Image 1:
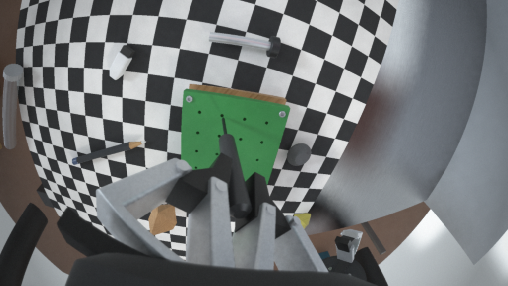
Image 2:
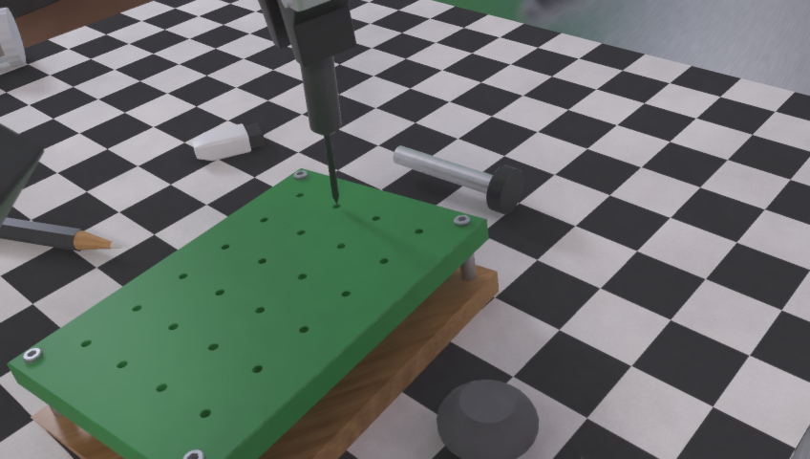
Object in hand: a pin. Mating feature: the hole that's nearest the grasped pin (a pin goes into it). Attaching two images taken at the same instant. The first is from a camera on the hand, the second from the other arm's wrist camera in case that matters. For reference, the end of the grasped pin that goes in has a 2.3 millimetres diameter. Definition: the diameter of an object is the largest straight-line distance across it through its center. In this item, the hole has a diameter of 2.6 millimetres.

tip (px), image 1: [222, 117]
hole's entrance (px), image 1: [222, 115]
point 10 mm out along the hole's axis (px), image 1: [220, 120]
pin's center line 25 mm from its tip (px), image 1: [225, 134]
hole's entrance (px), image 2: [336, 206]
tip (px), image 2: [336, 203]
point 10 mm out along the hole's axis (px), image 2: [330, 180]
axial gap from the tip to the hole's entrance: 1.5 mm
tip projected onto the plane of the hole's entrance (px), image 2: [337, 207]
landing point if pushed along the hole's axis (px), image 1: [223, 116]
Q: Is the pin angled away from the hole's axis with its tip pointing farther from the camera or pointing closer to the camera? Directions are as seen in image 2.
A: farther
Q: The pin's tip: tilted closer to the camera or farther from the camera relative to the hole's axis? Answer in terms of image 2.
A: farther
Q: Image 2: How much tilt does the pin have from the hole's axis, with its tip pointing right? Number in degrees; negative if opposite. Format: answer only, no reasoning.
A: -3
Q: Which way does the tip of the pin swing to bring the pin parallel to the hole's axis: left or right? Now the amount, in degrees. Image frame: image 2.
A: 3° right
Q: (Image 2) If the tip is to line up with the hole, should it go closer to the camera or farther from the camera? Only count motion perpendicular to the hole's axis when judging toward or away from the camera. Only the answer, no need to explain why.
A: farther
